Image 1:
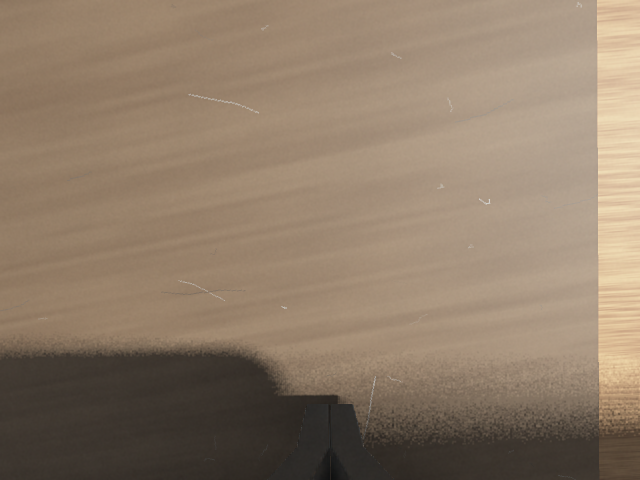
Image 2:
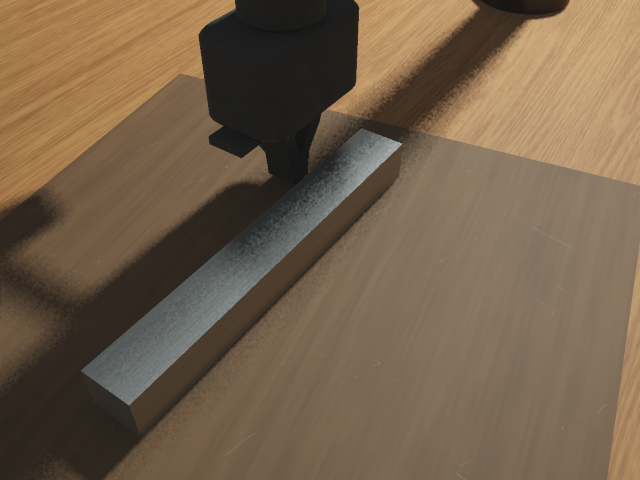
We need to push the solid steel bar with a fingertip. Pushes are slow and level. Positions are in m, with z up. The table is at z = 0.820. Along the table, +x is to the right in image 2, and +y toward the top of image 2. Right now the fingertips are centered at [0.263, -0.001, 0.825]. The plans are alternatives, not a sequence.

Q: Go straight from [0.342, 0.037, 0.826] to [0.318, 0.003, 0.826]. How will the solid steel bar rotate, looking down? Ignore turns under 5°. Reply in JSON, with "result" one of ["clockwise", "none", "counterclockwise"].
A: {"result": "none"}

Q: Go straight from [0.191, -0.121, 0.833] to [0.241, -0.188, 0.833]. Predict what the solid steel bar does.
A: It slides, and turns counterclockwise by about 25° (seen from above).

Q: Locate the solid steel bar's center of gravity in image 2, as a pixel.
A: [271, 254]

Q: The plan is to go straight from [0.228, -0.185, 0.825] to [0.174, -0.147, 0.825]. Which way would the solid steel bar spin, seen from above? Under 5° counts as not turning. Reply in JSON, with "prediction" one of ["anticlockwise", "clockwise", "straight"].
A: {"prediction": "clockwise"}

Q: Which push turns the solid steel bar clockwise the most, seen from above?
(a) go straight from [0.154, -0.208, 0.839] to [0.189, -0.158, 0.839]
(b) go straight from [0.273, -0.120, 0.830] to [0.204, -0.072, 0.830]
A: (b)

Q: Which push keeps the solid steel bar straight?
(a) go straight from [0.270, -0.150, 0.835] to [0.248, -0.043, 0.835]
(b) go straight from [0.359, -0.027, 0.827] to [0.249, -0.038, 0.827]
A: (a)
